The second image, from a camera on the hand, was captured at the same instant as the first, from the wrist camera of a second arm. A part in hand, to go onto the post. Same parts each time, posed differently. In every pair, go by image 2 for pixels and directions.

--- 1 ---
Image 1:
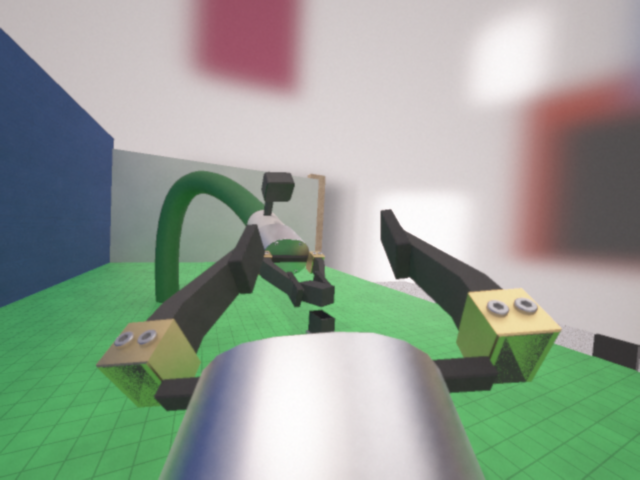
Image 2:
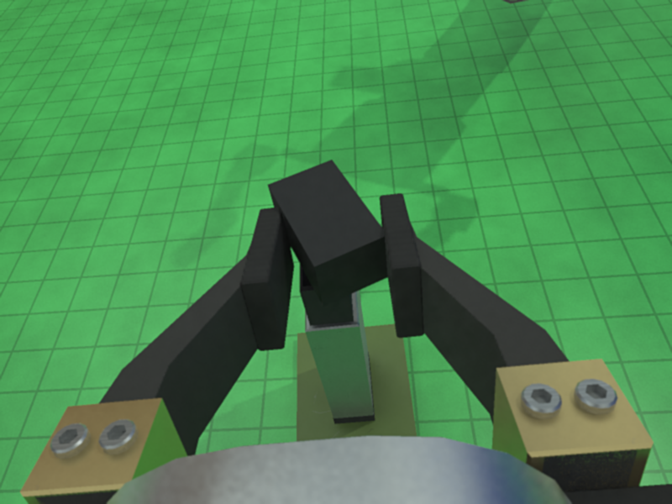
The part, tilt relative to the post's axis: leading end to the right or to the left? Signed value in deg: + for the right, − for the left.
-0.7
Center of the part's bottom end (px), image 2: (331, 250)
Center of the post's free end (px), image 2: (322, 252)
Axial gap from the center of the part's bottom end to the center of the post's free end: 11.4 mm

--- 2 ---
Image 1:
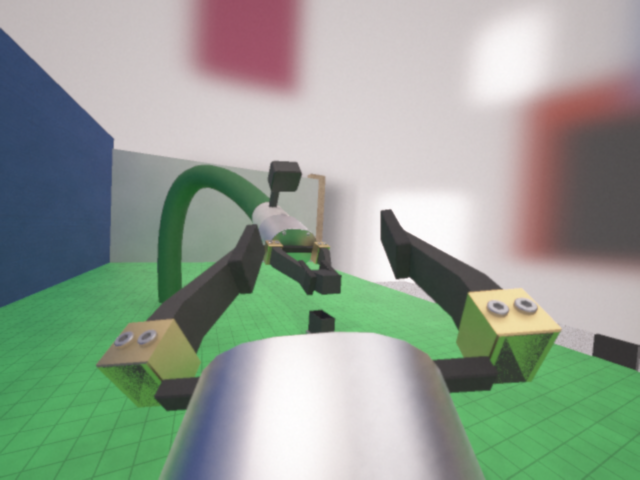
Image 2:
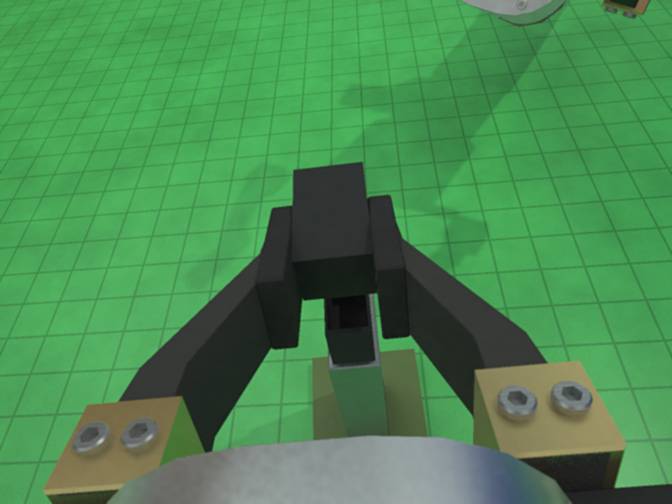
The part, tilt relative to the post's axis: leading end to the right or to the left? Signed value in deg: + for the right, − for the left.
0.0
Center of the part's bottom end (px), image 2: (337, 249)
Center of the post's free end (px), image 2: (345, 295)
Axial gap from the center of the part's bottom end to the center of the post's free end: 25.4 mm

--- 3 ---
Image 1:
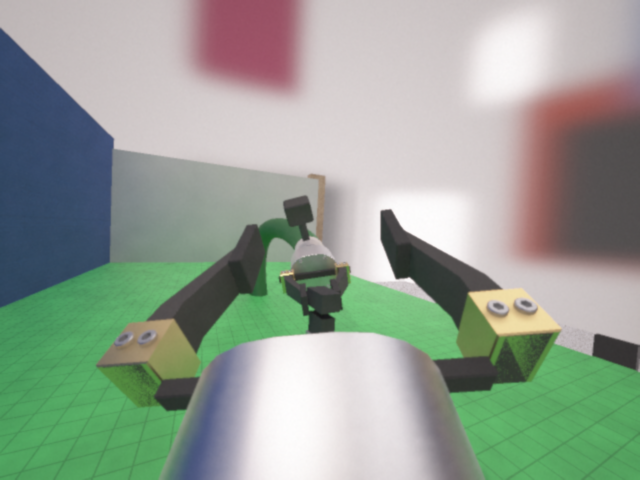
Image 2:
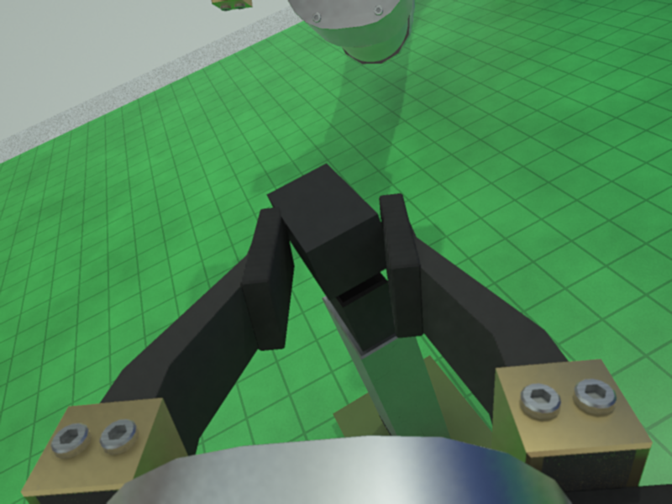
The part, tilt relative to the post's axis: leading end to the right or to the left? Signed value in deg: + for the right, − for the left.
-0.3
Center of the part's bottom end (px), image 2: (337, 251)
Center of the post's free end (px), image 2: (345, 267)
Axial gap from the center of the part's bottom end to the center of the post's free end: 6.9 mm

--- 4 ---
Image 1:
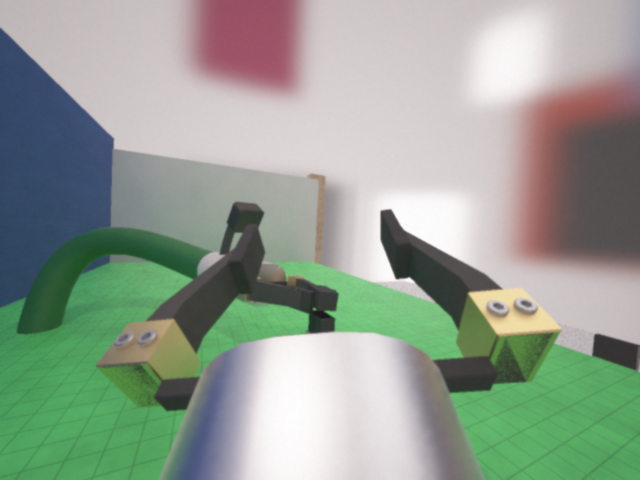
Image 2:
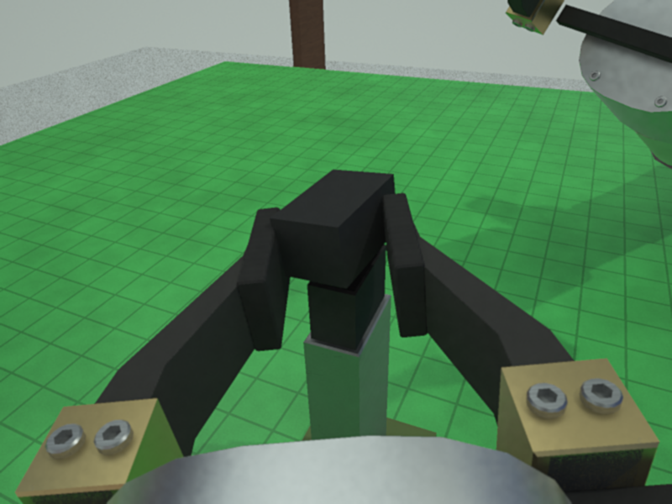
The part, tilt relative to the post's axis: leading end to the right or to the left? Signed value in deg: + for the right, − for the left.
+5.9
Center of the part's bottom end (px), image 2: (343, 251)
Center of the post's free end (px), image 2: (348, 263)
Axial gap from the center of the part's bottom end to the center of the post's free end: 7.5 mm

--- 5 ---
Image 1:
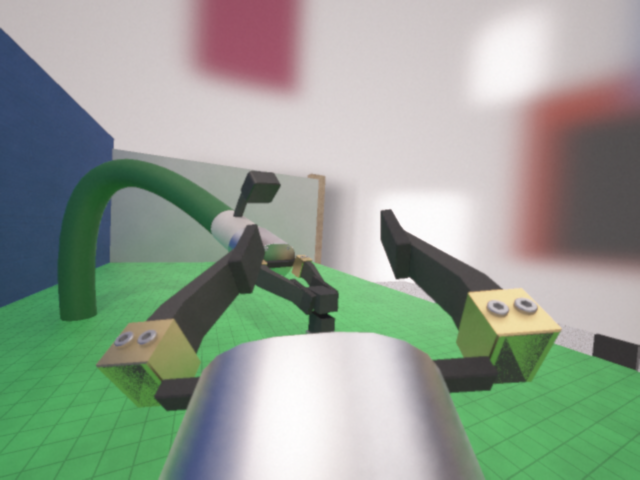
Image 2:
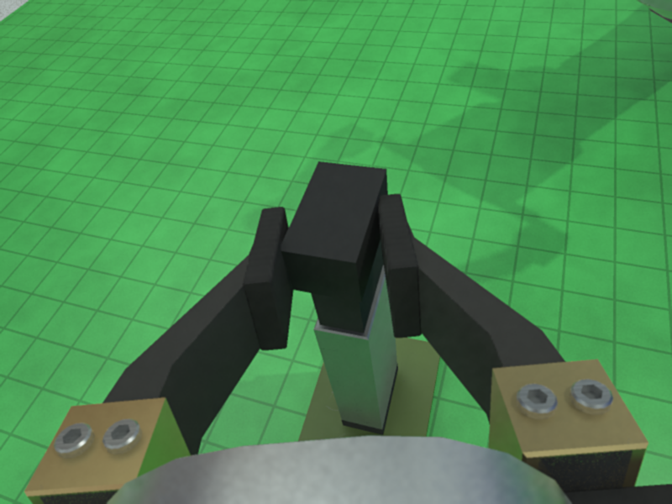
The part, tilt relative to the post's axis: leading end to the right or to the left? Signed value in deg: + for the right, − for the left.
-0.4
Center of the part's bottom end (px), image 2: (342, 249)
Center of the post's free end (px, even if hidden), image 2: (346, 255)
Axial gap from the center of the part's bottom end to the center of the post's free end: 6.2 mm
